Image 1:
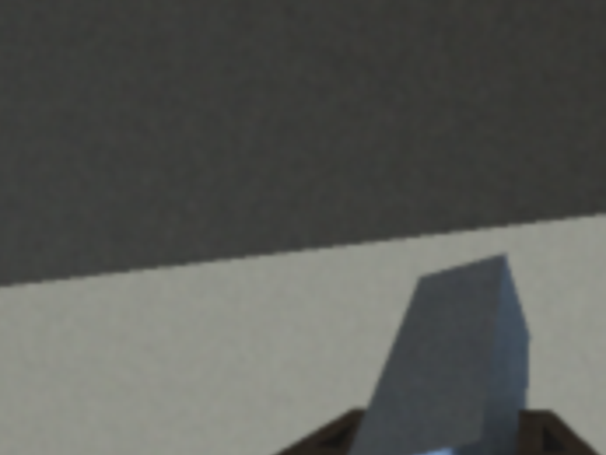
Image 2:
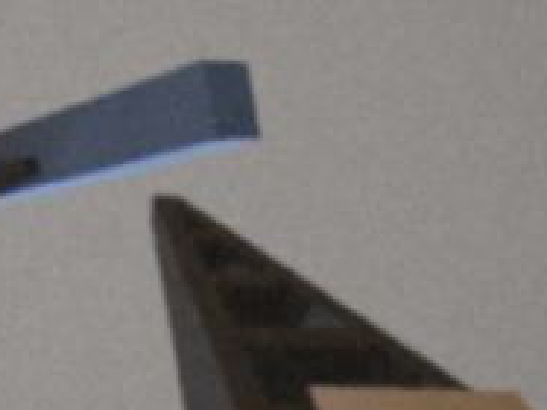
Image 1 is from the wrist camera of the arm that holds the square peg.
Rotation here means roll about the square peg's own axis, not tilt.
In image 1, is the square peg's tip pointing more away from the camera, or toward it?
away
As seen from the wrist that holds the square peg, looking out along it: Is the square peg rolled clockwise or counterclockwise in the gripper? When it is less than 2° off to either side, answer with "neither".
counterclockwise
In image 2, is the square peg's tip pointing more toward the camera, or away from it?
toward
